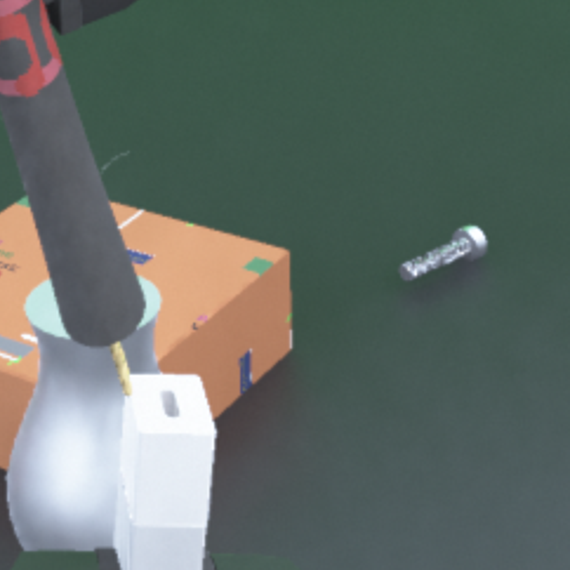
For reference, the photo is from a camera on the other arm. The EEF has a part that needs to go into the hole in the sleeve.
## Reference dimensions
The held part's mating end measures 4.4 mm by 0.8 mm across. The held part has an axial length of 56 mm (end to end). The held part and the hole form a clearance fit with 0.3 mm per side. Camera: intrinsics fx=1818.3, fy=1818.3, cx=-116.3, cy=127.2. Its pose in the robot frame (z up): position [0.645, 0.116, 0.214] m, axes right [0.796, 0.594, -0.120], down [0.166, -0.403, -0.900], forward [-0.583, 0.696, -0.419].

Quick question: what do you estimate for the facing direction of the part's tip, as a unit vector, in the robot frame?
[0.17, 0.10, -0.98]
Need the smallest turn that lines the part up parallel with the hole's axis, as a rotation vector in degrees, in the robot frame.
[-13, 14, -1]
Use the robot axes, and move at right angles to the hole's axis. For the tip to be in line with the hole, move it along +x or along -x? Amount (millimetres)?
4.5 mm +x
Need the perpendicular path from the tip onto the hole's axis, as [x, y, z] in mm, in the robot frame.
[4.5, -0.2, -0.3]
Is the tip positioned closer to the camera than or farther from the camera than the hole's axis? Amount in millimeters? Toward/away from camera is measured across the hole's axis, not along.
2.2 mm farther
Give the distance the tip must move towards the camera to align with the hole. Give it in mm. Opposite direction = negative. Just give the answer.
2.2
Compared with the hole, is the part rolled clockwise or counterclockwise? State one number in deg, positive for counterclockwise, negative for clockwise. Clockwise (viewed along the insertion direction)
0
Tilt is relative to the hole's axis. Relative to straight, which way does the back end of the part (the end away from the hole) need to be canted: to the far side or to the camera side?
Far side
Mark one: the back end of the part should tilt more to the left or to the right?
right
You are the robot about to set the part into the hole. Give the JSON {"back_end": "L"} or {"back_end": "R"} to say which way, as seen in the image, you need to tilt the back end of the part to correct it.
{"back_end": "R"}
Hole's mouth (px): [169, 403]
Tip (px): [127, 383]
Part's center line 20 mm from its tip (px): [67, 197]
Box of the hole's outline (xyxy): [159, 389, 180, 417]
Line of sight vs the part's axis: 58°
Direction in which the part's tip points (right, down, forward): [0.31, 0.87, 0.38]
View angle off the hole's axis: 60°
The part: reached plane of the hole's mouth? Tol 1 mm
Yes
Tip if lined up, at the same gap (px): [170, 400]
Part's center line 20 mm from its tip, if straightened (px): [142, 184]
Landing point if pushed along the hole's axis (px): [127, 387]
